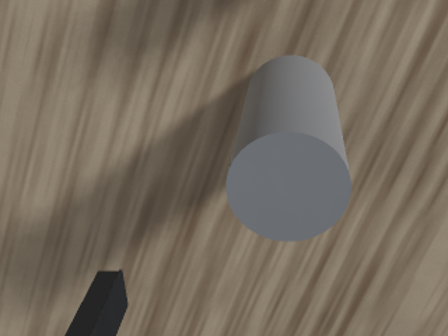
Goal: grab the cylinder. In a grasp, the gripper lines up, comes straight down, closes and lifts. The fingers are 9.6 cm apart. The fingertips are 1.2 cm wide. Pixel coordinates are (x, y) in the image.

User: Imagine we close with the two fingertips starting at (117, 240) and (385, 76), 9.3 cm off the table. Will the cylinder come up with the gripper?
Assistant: No
